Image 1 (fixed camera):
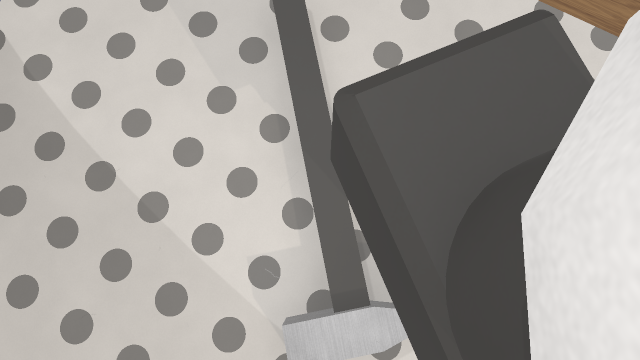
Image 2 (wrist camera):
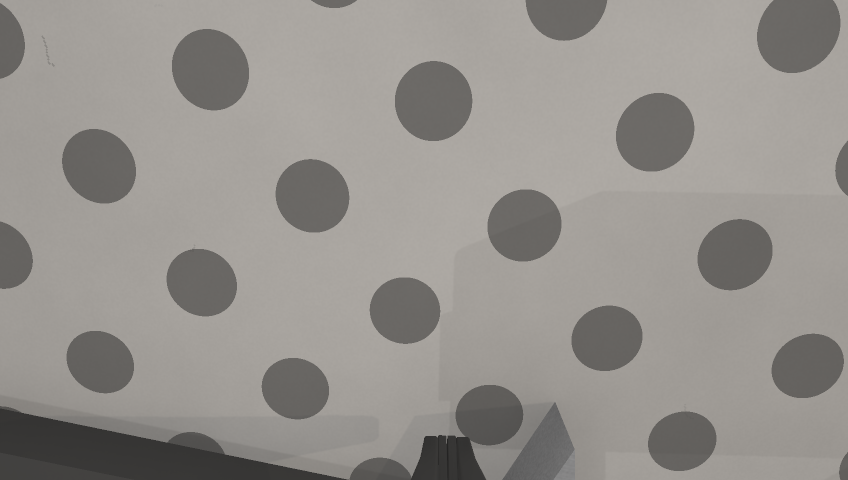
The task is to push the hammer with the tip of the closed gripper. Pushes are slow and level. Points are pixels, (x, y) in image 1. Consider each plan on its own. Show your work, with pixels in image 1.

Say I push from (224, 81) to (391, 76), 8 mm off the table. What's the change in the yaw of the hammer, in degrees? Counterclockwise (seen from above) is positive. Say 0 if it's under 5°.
Center of mass: (345, 302)
Looking along the push, its line passes 134 mm left of the center of mass.
Pushing on the left turns it clockwise.
Answer: -28

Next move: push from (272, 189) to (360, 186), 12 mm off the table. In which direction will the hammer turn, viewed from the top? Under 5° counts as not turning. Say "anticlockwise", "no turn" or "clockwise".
Center of mass: (345, 302)
Looking along the push, its line passes 64 mm left of the center of mass.
Pushing on the left turns it clockwise.
Answer: clockwise

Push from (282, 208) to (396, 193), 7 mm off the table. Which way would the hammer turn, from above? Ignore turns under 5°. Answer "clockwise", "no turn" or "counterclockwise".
Center of mass: (345, 302)
Looking along the push, its line passes 56 mm left of the center of mass.
Pushing on the left turns it clockwise.
Answer: clockwise
